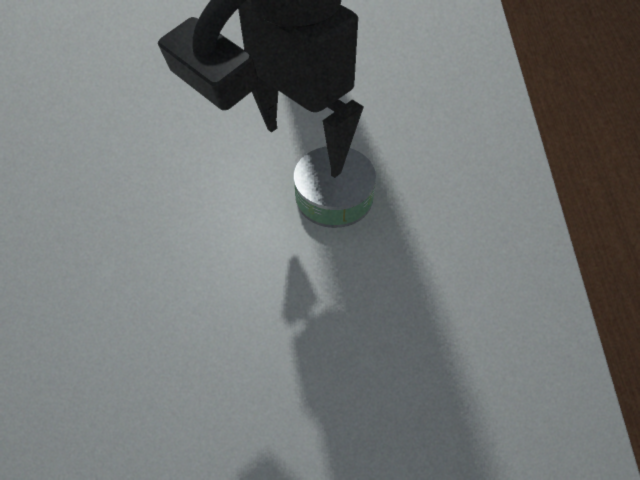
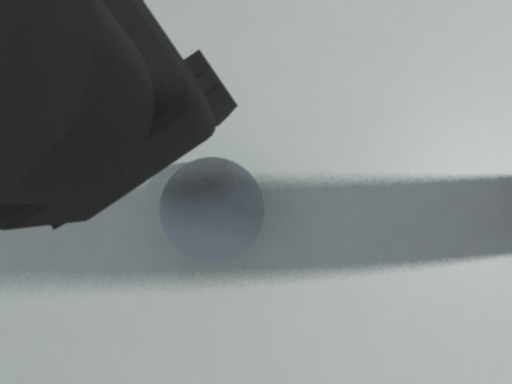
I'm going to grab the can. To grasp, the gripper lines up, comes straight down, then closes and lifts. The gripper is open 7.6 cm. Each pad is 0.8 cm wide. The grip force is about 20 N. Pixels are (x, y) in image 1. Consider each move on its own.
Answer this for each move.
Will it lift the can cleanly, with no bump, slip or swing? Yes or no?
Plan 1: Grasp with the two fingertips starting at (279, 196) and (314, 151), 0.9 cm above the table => No
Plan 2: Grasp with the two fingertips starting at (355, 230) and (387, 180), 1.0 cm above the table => No
